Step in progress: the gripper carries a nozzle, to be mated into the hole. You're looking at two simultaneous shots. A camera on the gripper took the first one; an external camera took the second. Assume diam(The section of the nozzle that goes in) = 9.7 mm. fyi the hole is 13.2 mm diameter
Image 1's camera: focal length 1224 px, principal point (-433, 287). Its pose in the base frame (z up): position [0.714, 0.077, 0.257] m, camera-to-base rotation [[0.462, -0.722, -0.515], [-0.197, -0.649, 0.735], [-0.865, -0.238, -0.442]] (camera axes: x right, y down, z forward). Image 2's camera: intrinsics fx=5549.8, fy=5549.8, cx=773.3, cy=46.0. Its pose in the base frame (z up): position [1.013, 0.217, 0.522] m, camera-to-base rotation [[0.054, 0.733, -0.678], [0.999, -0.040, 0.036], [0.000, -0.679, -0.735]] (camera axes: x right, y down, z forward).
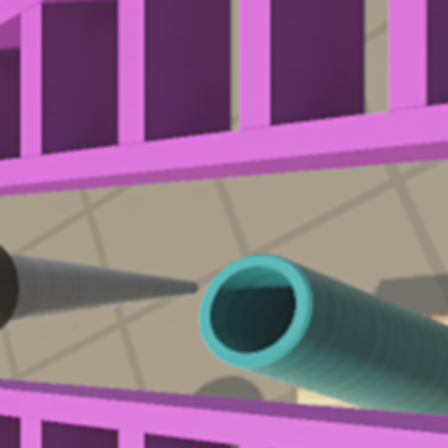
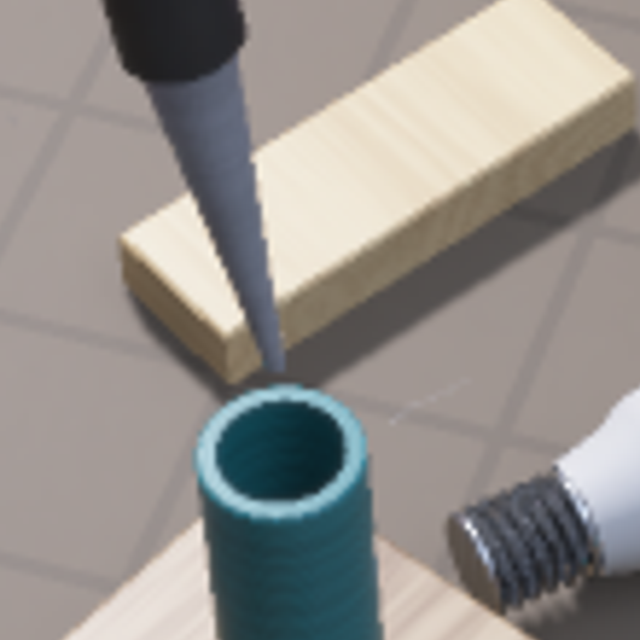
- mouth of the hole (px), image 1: (251, 309)
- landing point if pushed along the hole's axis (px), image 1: (249, 308)
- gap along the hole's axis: 13.1 mm
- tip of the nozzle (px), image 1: (192, 287)
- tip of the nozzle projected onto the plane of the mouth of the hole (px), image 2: (284, 450)
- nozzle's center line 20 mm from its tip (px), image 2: (230, 208)
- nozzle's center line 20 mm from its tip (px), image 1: (93, 287)
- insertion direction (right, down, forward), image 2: [0.00, 0.68, 0.73]
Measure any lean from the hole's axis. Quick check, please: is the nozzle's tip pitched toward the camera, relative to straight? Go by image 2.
Yes
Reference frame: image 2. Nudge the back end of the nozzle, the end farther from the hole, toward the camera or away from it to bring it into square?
Toward the camera
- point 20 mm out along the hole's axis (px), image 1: (162, 276)
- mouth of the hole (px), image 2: (281, 451)
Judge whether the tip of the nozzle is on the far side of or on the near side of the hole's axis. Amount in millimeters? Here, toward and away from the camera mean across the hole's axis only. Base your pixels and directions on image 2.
far side, 0.1 mm
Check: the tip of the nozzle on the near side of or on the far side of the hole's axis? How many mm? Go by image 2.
far side, 0.1 mm
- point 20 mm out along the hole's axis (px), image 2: (267, 322)
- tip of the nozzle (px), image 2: (275, 366)
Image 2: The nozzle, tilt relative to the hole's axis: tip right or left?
right
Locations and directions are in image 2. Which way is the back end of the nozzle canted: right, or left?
It's canted left.
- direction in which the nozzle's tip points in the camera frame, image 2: [0.16, 0.79, 0.60]
